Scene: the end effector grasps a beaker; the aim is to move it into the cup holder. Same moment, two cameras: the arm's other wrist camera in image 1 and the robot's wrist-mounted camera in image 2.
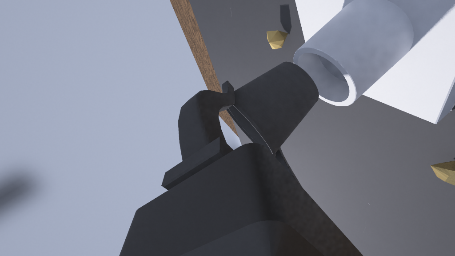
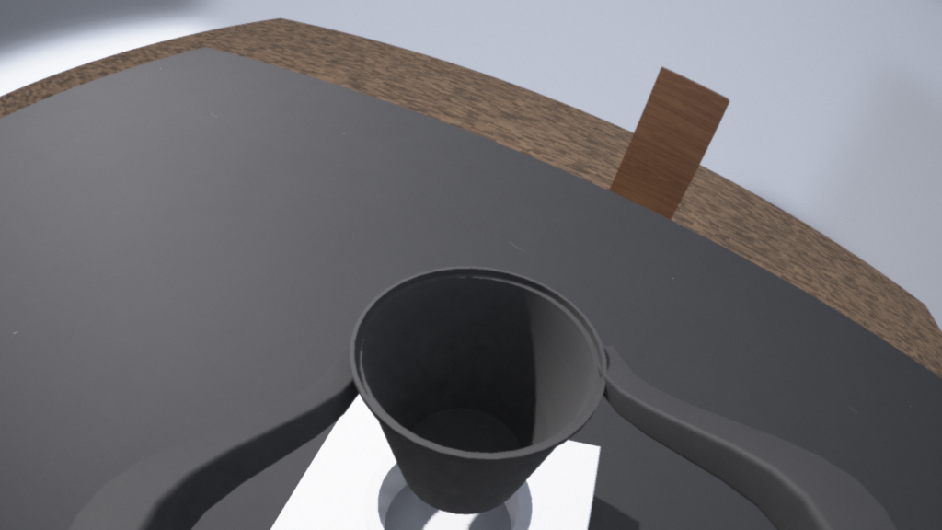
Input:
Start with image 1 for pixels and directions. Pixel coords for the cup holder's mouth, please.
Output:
(321, 78)
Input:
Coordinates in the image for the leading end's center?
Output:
(297, 83)
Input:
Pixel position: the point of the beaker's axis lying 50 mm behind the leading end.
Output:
(248, 125)
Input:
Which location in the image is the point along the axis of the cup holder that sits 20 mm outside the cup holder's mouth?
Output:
(301, 96)
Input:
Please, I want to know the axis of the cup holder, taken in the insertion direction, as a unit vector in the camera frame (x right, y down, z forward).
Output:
[0.74, -0.67, 0.02]
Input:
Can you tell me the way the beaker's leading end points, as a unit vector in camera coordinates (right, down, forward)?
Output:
[0.76, -0.65, 0.07]
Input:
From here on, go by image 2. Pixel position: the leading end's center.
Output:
(463, 457)
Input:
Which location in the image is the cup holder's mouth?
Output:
(448, 501)
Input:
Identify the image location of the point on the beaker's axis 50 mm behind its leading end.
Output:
(479, 352)
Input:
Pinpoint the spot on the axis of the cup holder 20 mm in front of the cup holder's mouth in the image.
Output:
(448, 472)
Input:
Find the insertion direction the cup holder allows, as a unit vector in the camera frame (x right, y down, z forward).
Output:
[-0.04, 0.82, 0.57]
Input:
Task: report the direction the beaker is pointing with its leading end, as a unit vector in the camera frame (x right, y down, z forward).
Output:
[-0.09, 0.80, 0.59]
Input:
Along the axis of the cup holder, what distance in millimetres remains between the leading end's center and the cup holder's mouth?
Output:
12 mm
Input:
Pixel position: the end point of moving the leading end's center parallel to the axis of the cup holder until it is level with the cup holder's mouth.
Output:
(462, 475)
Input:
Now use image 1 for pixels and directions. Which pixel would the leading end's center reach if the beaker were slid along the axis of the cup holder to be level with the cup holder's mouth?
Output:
(309, 72)
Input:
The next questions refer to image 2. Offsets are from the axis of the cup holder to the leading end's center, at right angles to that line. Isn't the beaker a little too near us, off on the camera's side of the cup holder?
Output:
No
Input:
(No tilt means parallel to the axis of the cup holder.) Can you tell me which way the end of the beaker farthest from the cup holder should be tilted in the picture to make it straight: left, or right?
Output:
Left
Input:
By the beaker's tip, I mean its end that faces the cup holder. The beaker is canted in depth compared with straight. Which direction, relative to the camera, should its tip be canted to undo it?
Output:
Toward the camera
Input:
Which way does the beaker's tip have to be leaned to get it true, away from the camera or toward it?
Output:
Toward
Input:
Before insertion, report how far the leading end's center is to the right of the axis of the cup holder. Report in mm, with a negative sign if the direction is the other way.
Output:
4
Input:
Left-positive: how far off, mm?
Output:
-4 mm
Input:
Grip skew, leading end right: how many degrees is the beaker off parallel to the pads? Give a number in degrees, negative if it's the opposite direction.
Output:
-5
